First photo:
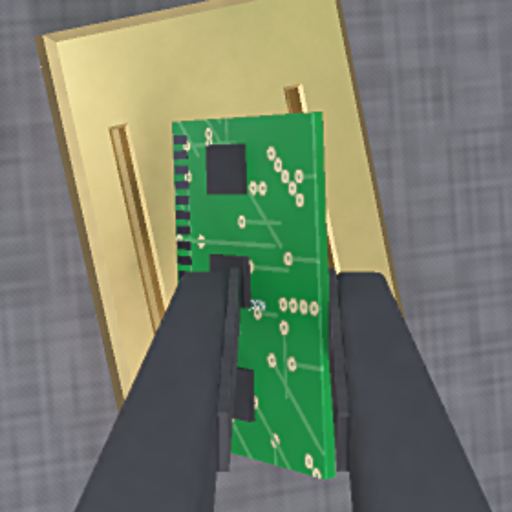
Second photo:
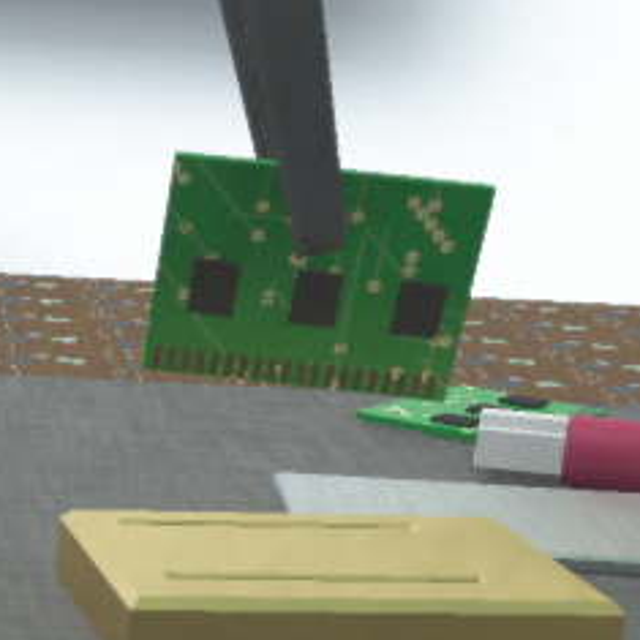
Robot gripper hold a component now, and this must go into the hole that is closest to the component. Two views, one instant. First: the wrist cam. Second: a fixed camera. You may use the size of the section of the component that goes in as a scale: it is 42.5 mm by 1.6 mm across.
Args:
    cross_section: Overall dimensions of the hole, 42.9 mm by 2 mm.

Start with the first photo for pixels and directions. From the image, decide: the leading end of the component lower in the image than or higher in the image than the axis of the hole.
Higher

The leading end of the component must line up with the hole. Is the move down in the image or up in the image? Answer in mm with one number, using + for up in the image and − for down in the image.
-1.1

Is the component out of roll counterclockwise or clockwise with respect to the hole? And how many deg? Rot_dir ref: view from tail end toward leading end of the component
12° clockwise

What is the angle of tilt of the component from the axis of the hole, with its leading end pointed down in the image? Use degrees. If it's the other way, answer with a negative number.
3

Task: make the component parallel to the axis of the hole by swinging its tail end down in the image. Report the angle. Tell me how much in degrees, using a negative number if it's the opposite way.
3

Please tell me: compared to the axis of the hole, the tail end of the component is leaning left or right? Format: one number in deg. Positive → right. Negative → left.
17

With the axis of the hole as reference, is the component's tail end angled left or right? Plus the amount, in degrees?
17° right

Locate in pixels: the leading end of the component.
[181, 279]

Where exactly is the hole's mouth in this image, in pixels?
[150, 269]

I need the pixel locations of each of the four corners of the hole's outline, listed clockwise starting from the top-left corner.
[112, 130], [125, 127], [186, 406], [174, 410]

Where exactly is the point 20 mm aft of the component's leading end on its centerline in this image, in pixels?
[266, 288]

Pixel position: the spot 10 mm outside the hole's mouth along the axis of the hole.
[165, 278]

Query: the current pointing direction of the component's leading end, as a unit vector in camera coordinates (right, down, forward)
[-0.57, 0.02, 0.82]

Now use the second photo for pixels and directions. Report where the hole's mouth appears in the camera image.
[268, 524]

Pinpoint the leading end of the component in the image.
[291, 383]

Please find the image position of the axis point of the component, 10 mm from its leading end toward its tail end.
[304, 319]

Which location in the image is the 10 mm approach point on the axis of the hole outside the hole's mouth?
[276, 455]

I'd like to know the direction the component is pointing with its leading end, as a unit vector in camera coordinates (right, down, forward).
[-0.07, 0.80, 0.60]

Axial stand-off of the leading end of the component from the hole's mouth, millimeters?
20.3 mm

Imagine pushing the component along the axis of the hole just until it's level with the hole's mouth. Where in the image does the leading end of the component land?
[276, 524]

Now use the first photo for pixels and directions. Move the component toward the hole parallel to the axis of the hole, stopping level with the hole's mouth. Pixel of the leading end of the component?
[148, 262]
